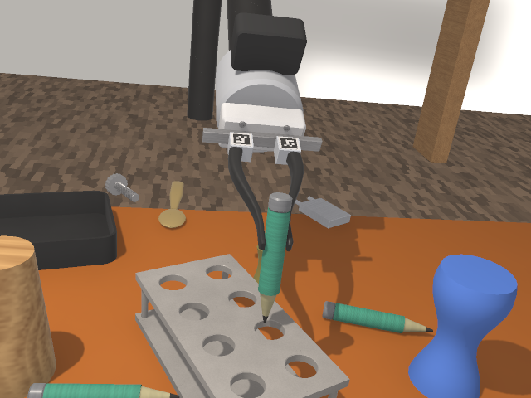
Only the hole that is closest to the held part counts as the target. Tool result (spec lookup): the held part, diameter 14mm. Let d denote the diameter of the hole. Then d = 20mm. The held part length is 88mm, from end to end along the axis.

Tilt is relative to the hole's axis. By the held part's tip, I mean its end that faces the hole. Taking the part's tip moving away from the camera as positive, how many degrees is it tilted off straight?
-5°
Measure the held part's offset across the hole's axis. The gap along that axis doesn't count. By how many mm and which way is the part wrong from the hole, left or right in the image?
4.1 mm left
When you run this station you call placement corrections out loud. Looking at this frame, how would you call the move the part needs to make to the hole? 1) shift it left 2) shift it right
2
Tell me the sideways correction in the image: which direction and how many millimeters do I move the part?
Right, 4.1 mm
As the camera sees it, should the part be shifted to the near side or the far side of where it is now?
the near side
